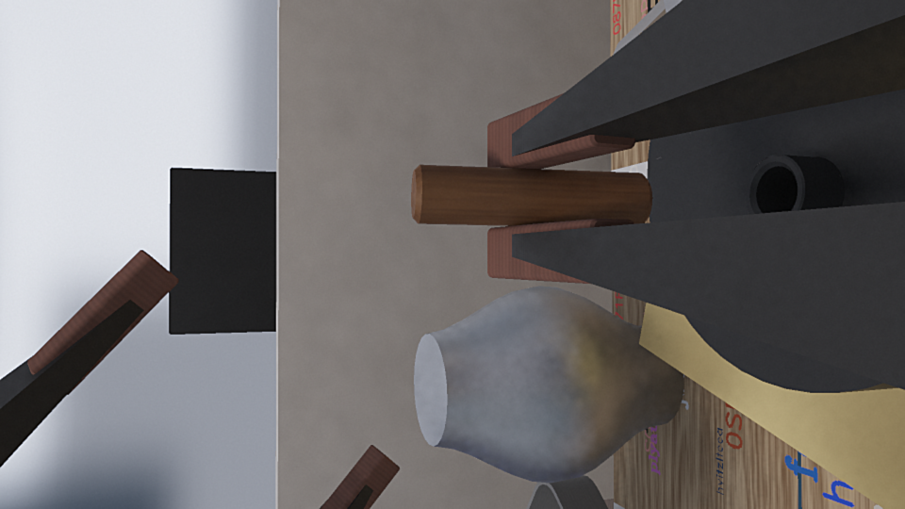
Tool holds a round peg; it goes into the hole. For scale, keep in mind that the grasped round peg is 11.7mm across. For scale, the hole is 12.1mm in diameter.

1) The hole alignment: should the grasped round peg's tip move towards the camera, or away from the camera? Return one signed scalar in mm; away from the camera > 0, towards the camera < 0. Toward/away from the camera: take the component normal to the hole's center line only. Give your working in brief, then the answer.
Tip at (642, 201), hole at (772, 192)
Gap along the axis ≈ 36.3 mm
Pushed straight in, it lands at (778, 206)
Its miss has a component of 7.5 px towards the camera
Scale that way ≈ 3.43 px/mm
Offset = 7.5 / 3.43 = 2.2 mm
Answer: 2.2
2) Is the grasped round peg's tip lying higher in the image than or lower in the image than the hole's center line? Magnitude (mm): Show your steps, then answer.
Tip at (642, 201), hole at (772, 192)
Gap along the axis ≈ 36.3 mm
Pushed straight in, it lands at (778, 206)
Its miss has a component of 13.5 px down in the image
Scale that way ≈ 4.43 px/mm
Offset = 13.5 / 4.43 = 3.0 mm
Answer: 3.0 mm lower
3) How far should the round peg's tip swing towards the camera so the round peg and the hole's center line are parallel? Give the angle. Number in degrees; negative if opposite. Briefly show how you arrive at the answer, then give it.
Tip at (642, 201)
30 mm back along its center line: (501, 196)
If it were straight, that would be at (510, 196)
The difference has a component of 11.1 px away from the camera
At about 2.05 px/mm, that's 11.1 / 2.05 = 5.4 mm
Its back end leans asin(5.4 / 30) = 10° that way, so its tip points towards the camera
Answer: -10
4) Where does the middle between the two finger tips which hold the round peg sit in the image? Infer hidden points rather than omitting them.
(505, 200)
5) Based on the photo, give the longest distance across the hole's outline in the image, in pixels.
53
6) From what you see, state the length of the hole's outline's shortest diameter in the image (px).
41
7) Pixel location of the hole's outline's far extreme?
(752, 191)
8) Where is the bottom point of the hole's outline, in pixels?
(770, 218)
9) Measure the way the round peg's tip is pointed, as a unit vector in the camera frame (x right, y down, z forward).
[0.99, 0.02, 0.15]
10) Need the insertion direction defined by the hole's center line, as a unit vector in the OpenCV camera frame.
[0.94, 0.00, 0.33]
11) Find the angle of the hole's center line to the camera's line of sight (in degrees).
45
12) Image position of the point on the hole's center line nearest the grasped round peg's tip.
(637, 186)
